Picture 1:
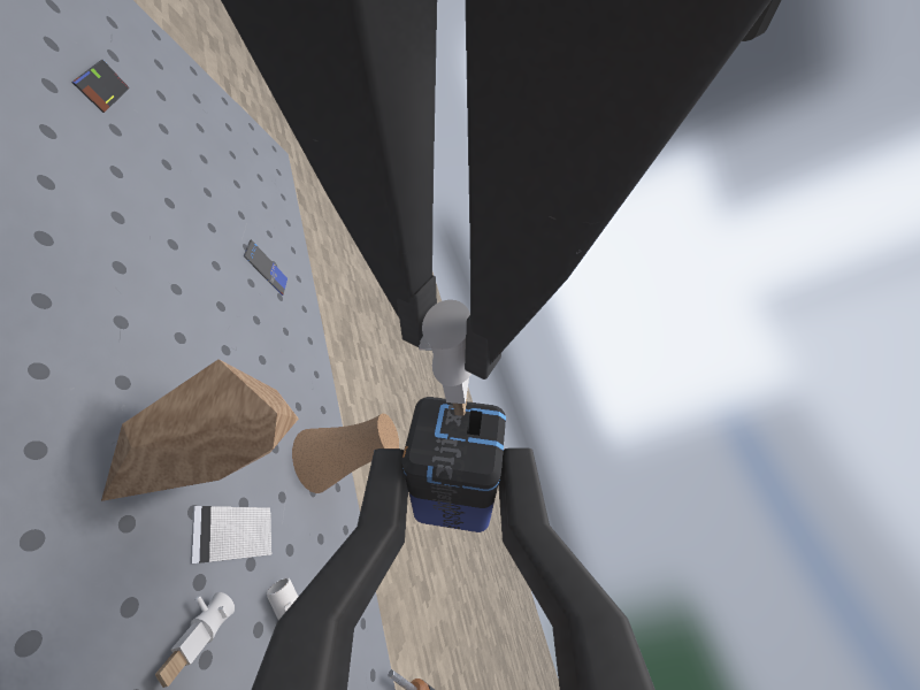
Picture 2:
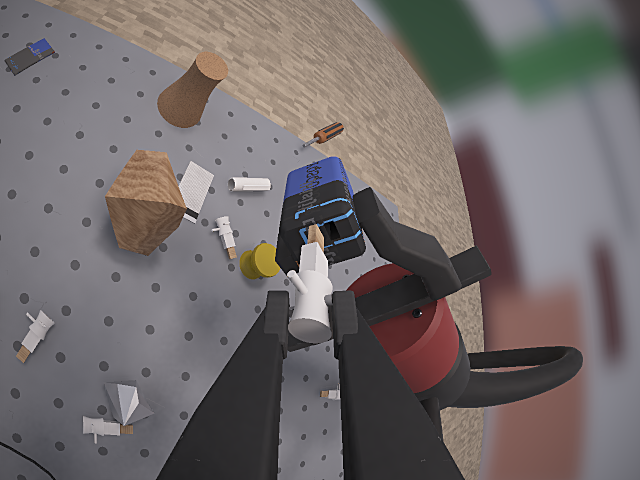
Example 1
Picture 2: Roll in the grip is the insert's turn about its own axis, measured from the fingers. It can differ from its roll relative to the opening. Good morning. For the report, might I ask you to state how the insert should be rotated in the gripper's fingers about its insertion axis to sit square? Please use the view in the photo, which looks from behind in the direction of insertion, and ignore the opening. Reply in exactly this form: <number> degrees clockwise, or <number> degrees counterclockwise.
23 degrees clockwise
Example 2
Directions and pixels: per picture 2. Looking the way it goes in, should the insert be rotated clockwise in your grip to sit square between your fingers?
Yes
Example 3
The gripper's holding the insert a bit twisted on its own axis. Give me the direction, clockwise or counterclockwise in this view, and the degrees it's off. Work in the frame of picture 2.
Counterclockwise, 23°
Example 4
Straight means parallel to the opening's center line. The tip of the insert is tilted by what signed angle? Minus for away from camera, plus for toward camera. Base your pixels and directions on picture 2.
+6°
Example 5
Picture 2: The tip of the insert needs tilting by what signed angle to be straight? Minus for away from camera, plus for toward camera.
-6°
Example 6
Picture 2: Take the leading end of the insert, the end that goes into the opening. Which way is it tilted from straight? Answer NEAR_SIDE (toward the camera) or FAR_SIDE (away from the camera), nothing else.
NEAR_SIDE
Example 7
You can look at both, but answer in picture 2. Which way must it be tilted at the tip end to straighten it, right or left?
left
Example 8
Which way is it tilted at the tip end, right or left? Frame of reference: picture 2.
right
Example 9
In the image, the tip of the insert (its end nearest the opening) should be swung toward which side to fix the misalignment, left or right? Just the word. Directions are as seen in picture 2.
left
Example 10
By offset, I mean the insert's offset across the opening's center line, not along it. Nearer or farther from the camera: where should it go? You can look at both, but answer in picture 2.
farther
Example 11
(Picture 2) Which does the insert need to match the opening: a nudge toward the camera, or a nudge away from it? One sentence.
It needs a nudge away from the camera.
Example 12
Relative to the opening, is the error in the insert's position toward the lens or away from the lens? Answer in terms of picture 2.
Toward the lens
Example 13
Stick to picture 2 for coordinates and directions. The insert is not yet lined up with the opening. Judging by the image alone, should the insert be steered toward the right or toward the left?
Toward the right
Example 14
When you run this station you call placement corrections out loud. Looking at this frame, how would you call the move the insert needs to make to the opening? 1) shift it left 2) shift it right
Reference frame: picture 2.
2
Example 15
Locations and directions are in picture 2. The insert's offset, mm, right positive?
-5.3 mm
